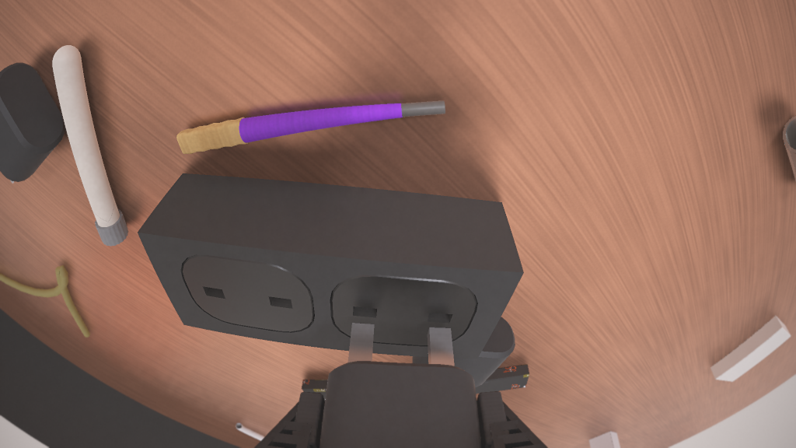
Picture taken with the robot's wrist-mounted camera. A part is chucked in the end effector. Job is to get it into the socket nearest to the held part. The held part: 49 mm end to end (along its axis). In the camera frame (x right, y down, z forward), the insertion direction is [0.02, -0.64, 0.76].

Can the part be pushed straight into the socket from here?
No. Move the part 1.9 mm closer to the camera. Then push it straight in.
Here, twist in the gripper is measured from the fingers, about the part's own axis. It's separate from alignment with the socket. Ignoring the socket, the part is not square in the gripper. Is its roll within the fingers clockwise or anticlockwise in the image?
Clockwise
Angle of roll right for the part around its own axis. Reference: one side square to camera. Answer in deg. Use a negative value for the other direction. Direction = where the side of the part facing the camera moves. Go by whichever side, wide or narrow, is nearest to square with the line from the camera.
5
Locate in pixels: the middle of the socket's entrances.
[402, 315]
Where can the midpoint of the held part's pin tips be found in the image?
[401, 328]
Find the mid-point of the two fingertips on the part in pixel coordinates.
[400, 406]
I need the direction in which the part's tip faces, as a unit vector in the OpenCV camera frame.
[0.01, -0.63, 0.77]
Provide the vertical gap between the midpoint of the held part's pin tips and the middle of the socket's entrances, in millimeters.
3.3
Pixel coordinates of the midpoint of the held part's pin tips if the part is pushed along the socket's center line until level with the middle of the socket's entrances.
[401, 319]
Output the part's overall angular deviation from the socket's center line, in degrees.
1
